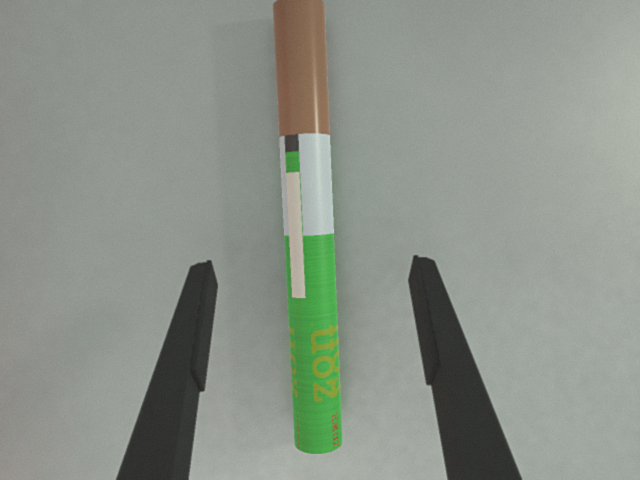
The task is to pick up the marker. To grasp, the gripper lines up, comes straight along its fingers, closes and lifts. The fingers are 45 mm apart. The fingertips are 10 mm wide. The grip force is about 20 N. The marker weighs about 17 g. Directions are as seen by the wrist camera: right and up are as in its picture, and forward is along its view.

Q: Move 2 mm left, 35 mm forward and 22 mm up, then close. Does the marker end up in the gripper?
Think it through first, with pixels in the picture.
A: Open fingertips: (233, 191) and (383, 188)
Their height above the table: 18 mm
Way in: clear.
The fingers overlap it by 3 mm from their tips.
They meet a corner or a slope.
That's too steep for friction to hold.
Answer: No.

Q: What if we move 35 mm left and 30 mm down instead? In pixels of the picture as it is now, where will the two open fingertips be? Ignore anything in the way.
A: (63, 401) and (259, 395)
